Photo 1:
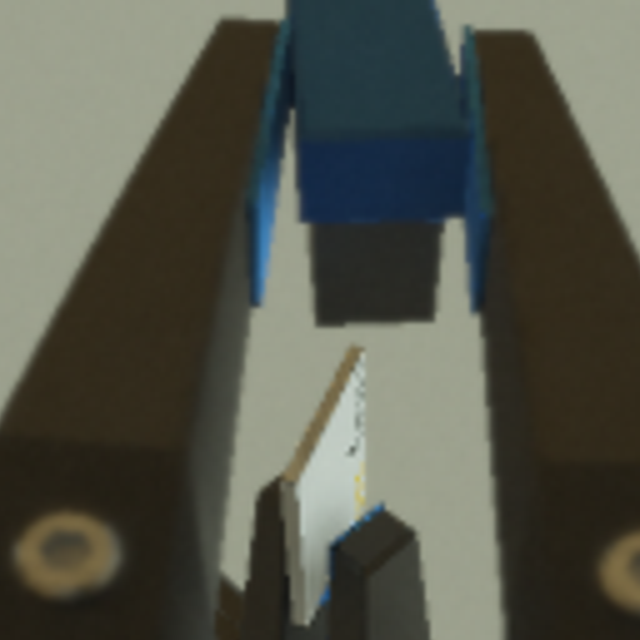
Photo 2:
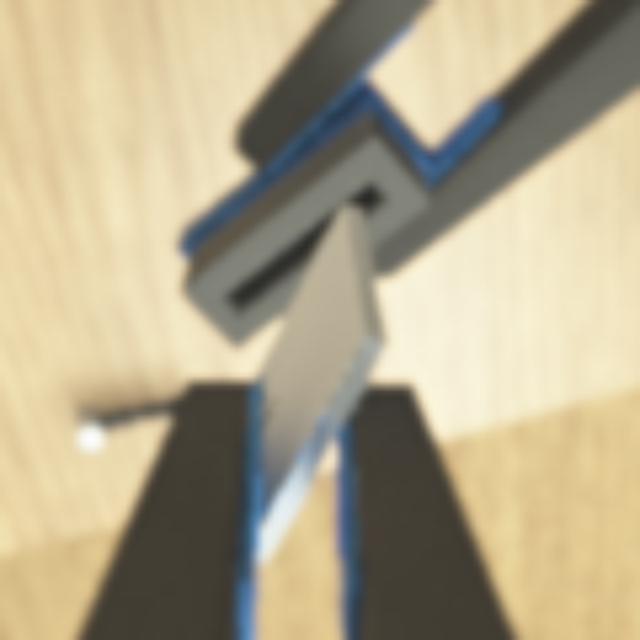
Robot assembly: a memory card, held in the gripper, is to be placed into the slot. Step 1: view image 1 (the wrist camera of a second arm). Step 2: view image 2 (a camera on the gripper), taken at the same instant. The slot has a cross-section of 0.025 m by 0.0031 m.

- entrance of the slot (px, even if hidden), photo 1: (359, 213)
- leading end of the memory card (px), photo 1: (325, 409)
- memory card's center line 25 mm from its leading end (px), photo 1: (329, 530)
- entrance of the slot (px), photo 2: (303, 248)
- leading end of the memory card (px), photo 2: (303, 301)
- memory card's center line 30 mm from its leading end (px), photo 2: (312, 443)
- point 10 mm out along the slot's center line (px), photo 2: (302, 278)
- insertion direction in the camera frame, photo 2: [-0.06, -0.48, 0.88]
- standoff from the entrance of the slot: 28.0 mm
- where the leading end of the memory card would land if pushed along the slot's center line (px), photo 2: (305, 210)
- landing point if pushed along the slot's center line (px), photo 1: (326, 236)

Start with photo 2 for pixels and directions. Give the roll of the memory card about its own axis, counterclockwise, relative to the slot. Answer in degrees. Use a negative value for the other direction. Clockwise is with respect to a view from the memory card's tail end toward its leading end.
24

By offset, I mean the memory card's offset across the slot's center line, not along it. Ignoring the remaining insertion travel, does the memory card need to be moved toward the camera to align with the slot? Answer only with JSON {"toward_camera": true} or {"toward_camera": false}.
{"toward_camera": false}

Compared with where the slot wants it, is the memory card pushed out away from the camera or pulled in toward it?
Pulled in

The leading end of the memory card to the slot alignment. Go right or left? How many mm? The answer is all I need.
left, 0.2 mm

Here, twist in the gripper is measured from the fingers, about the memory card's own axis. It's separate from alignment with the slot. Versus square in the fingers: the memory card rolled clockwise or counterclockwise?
clockwise

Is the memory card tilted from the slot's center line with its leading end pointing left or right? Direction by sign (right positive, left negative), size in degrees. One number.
-2

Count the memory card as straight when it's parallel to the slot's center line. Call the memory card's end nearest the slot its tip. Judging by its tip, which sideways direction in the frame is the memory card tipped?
Left

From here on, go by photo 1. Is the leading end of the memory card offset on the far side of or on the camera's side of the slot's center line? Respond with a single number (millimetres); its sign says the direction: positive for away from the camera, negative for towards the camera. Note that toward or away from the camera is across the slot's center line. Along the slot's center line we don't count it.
-3.9

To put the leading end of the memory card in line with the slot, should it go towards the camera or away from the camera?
away

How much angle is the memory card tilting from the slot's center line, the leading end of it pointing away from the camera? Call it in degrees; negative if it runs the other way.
2
